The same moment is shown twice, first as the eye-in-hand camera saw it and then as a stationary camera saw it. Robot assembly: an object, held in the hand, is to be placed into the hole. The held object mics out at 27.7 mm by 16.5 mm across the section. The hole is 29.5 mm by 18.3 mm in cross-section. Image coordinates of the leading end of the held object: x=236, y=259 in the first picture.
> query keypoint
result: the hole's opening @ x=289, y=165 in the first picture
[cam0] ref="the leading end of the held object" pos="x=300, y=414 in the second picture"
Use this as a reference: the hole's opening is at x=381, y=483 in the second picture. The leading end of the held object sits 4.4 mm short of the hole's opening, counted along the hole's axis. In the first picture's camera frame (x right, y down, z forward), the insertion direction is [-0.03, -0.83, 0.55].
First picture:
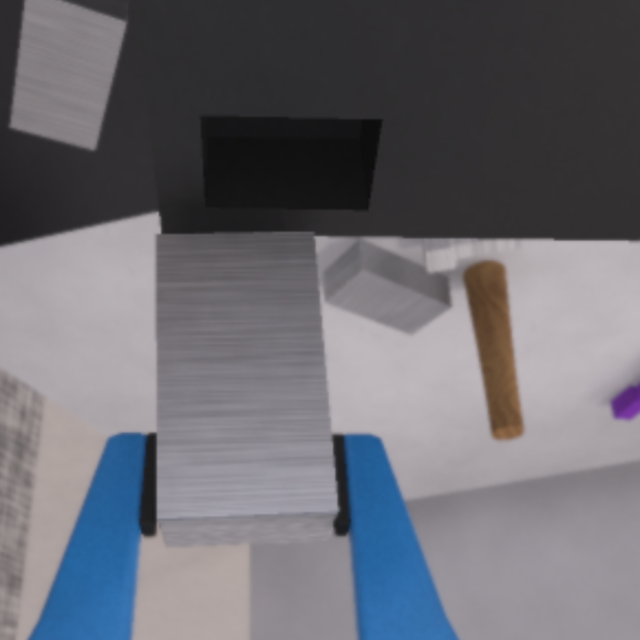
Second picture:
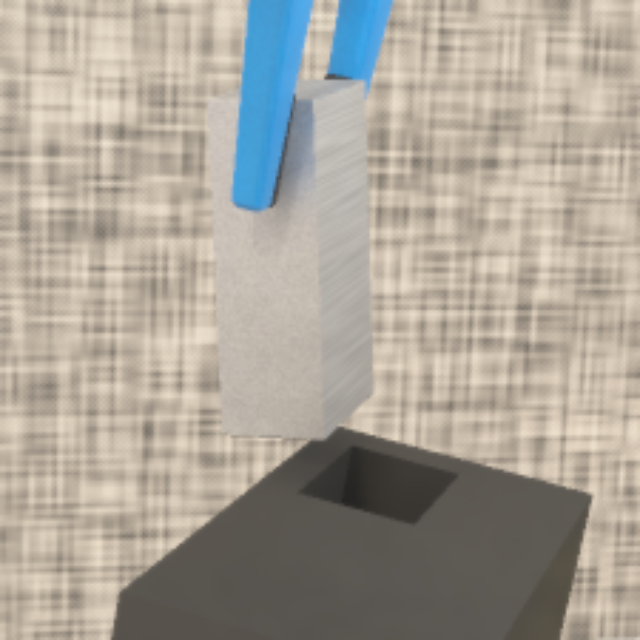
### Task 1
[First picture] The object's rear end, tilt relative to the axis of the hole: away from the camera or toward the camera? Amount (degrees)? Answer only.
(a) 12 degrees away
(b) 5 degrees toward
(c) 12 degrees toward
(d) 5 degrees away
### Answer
a
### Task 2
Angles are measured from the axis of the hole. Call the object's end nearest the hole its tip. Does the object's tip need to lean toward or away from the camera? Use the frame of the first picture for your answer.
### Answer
It needs to lean away from the camera.
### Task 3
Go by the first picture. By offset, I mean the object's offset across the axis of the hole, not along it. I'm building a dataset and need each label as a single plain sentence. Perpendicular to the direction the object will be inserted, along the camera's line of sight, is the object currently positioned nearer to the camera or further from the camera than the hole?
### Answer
It is positioned further from the camera.
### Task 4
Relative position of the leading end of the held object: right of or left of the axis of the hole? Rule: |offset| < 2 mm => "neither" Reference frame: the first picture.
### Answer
Left
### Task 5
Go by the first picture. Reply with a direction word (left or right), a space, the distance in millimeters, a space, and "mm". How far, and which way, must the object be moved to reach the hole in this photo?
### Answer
right 9.7 mm
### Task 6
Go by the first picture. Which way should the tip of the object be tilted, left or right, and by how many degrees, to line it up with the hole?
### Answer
Right, 2 degrees
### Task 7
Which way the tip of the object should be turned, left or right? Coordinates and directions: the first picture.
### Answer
It should be turned to the right.
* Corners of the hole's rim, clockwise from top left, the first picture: x=200, y=115, x=382, y=119, x=368, y=210, x=205, y=207
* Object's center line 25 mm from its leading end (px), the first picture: x=241, y=380
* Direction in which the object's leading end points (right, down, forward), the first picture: [-0.06, -0.93, 0.36]
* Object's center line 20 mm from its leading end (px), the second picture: x=296, y=292
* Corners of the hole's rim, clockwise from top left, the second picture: x=297, y=492, x=352, y=445, x=459, y=474, x=414, y=525
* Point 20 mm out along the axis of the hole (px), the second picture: x=406, y=360
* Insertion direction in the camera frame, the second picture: [-0.19, 0.95, 0.23]
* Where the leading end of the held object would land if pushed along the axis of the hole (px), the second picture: x=295, y=440
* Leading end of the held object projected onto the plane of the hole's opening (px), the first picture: x=236, y=242
